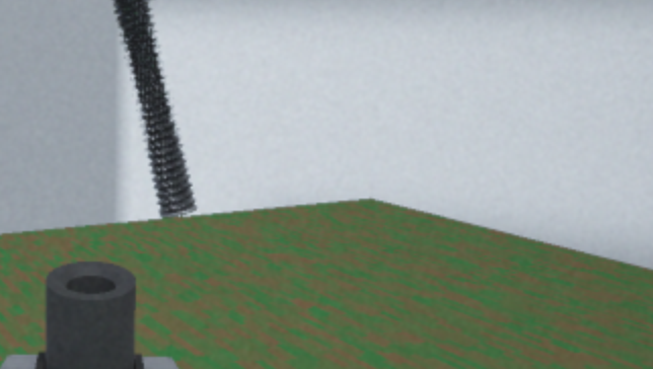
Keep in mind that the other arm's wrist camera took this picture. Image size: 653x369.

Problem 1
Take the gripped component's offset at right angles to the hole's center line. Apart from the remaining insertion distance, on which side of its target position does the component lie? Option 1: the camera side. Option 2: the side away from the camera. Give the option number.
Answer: 2

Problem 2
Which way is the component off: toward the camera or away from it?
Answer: Away from the camera, 6.2 mm.

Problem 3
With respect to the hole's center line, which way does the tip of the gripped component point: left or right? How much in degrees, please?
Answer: 14 degrees right
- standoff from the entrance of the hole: 7.9 mm
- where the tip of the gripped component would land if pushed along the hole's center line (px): (177, 264)
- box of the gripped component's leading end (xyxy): [159, 207, 198, 218]
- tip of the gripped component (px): (179, 212)
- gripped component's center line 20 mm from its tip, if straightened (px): (182, 77)
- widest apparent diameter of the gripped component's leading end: 40 px
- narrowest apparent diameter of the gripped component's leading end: 7 px

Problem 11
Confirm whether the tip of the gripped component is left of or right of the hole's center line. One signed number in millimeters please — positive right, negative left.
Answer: 12.4

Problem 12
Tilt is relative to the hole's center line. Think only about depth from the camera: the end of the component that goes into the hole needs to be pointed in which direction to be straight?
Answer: Away from the camera

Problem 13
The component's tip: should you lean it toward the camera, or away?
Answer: away
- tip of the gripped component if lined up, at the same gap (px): (91, 225)
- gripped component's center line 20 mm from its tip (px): (148, 79)
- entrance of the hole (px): (91, 279)
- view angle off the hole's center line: 66 degrees
